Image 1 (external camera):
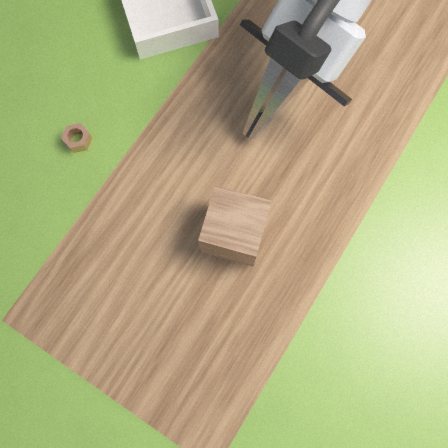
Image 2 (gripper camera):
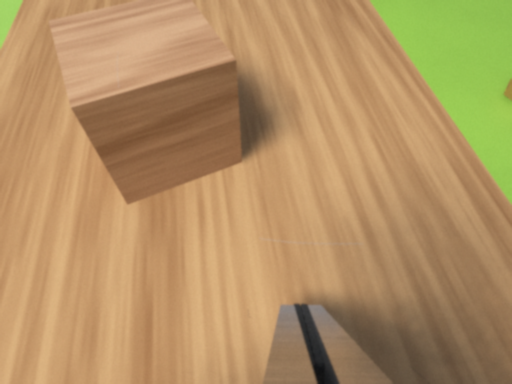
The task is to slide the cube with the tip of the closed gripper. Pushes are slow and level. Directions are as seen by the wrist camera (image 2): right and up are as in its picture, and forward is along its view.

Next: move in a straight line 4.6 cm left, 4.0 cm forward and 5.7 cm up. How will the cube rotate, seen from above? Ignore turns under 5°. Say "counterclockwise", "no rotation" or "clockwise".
no rotation
